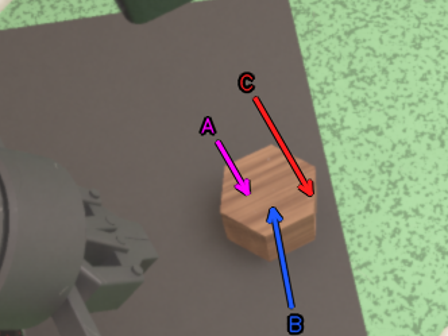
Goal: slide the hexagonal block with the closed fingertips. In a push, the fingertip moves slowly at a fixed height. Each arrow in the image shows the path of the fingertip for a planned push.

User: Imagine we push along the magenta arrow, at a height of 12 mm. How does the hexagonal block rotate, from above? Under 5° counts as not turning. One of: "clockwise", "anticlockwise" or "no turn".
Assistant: anticlockwise
